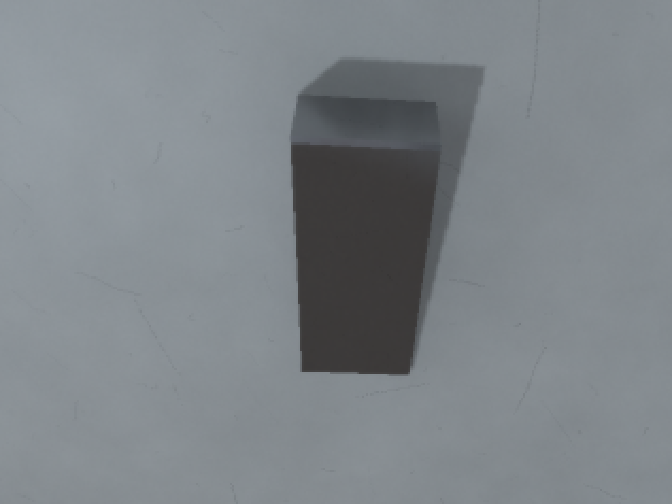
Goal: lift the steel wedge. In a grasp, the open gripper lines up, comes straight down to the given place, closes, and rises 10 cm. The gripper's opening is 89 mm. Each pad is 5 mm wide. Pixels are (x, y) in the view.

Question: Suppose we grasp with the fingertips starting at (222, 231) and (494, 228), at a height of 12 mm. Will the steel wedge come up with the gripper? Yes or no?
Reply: Yes
